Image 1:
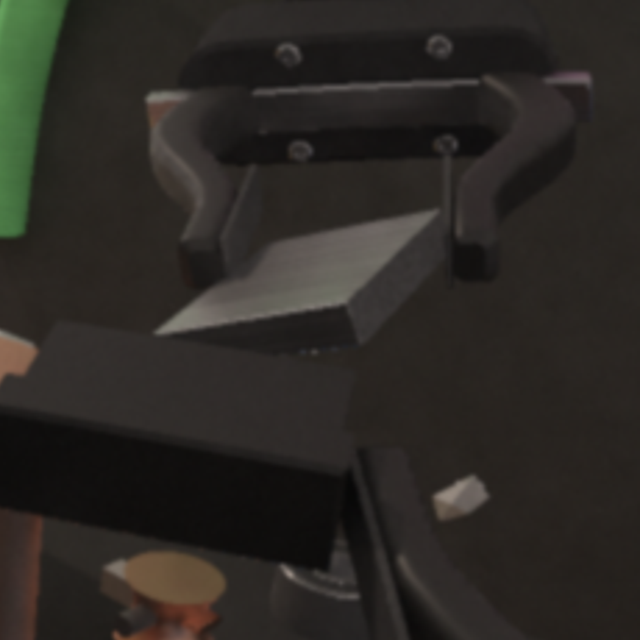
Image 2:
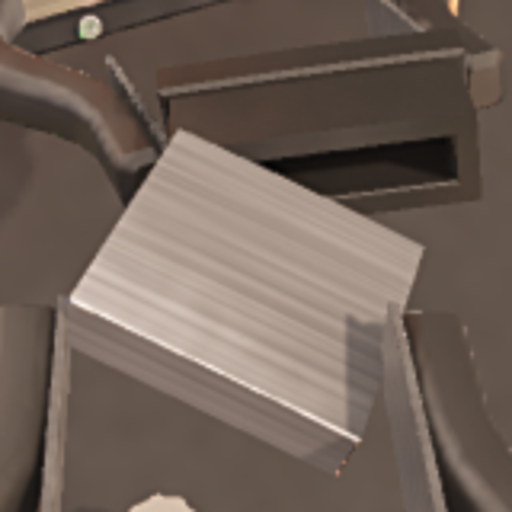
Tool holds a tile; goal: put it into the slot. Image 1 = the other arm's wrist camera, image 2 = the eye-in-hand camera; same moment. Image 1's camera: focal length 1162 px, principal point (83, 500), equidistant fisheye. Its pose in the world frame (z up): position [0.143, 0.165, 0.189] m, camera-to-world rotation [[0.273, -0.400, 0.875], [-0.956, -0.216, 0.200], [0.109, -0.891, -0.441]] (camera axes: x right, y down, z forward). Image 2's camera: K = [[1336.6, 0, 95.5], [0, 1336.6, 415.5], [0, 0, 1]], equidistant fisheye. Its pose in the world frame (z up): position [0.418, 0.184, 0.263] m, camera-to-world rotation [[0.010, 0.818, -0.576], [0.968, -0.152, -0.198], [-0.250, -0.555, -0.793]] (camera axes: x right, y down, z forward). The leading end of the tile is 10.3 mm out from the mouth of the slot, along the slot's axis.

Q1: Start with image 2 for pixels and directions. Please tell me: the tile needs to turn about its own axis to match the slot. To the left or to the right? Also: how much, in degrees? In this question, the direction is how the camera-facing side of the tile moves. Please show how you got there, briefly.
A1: Across its leading end, its midline runs from (172, 147) to (413, 264)
Matched to the slot, that would run from (168, 201) to (425, 211)
So it's rolled about 28° to the right
Answer: 28° left
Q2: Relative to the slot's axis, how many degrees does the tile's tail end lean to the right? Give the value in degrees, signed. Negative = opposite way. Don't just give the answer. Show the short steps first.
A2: Leading end at (293, 205)
30 mm back along its center line: (223, 351)
If it were straight, that would be at (311, 350)
The difference has a component of 87.4 px to the left
At about 9.16 px/mm, that's 87.4 / 9.16 = 9.5 mm
Its tail end leans asin(9.5 / 30) = 18° that way, so its leading end points to the right
Answer: -18
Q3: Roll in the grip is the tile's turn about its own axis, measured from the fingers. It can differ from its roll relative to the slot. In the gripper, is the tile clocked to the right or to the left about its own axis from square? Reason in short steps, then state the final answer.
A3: Across its leading end, its midline runs from (172, 147) to (413, 264)
Square in the fingers, that would run from (166, 177) to (424, 235)
So it's rolled about 16° to the right
Answer: Right
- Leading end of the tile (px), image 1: (252, 338)
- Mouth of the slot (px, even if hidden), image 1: (200, 386)
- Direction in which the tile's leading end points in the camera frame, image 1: [-0.58, 0.53, -0.62]
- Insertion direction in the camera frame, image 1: [-0.29, 0.61, -0.74]
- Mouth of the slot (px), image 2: (328, 175)
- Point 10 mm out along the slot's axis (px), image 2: (335, 215)
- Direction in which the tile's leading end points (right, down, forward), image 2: [0.36, -0.65, 0.67]
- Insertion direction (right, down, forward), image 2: [0.05, -0.65, 0.76]
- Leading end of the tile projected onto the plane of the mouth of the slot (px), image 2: (287, 164)
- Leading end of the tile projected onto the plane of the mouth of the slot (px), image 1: (239, 377)
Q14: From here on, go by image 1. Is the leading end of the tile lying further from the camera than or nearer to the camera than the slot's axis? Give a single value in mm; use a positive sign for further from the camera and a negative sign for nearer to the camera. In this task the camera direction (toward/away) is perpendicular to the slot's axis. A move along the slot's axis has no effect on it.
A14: -3.7
